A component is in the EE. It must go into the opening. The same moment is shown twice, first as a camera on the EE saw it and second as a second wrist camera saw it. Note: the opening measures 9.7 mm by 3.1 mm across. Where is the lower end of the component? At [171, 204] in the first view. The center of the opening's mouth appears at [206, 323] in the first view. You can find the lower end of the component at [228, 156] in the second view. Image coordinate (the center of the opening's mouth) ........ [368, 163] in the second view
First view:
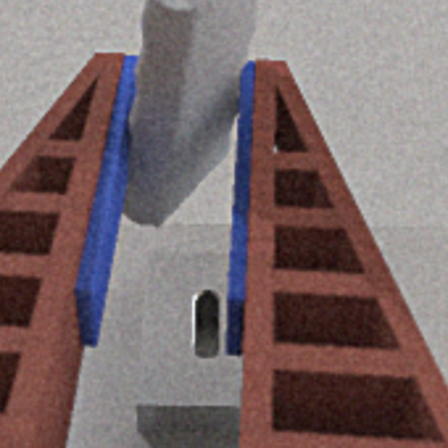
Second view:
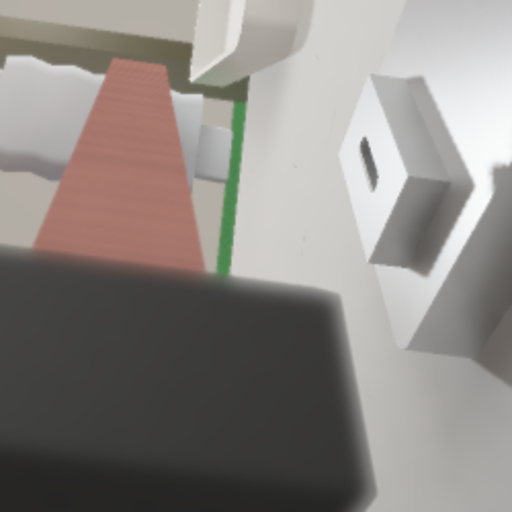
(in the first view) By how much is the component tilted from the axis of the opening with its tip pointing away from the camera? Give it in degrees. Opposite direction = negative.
3
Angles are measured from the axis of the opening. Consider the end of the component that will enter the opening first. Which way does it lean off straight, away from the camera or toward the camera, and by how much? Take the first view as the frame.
Away from the camera, 3°
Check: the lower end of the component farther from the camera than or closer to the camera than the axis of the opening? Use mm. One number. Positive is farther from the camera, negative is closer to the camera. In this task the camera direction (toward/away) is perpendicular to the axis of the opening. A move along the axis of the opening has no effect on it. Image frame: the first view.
2.4
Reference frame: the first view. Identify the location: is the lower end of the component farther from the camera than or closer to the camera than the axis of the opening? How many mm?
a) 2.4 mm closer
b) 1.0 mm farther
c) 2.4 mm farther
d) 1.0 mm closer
c
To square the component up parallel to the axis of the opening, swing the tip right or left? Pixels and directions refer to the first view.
Right
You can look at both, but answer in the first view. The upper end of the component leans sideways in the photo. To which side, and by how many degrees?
Right, 7°
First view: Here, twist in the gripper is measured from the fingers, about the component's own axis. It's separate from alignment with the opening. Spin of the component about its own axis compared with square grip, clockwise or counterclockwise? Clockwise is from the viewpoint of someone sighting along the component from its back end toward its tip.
Clockwise
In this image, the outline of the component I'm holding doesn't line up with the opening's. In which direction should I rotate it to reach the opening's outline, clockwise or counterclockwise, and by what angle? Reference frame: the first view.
Counterclockwise, 33°.
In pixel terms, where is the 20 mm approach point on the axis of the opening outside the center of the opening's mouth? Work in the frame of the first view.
[207, 219]
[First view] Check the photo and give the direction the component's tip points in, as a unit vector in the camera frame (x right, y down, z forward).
[-0.13, 0.77, 0.62]
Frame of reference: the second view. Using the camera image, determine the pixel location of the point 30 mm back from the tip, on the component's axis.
[35, 116]
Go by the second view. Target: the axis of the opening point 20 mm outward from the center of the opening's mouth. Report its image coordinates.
[235, 144]
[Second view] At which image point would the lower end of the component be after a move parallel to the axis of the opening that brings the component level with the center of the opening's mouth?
[356, 174]
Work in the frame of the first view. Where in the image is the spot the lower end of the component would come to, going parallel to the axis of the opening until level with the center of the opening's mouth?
[174, 308]
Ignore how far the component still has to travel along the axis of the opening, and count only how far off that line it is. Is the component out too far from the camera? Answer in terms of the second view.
Yes
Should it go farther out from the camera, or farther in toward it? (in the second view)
Farther in toward the camera, 4.5 mm.
